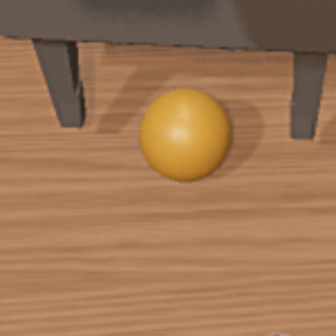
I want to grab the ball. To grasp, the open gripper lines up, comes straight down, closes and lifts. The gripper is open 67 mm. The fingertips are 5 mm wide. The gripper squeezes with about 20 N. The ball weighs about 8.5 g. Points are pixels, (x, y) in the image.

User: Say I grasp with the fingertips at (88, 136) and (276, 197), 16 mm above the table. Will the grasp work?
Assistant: No
